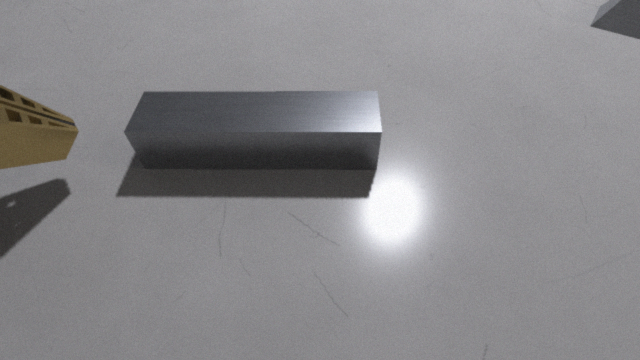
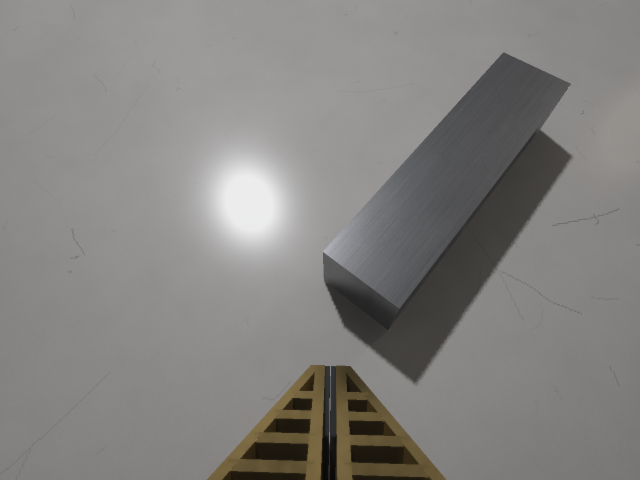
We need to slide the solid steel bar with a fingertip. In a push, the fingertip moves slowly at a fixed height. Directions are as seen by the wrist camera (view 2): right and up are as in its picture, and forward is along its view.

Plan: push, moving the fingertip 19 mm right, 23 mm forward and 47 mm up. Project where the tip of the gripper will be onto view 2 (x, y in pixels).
(381, 229)

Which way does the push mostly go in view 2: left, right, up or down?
up

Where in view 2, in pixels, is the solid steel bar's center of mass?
(450, 180)

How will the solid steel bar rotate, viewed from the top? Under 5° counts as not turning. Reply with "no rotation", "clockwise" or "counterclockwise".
clockwise

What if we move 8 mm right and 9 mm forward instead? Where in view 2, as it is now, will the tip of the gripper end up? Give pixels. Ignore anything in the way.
(354, 378)

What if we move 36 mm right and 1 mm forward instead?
(452, 388)
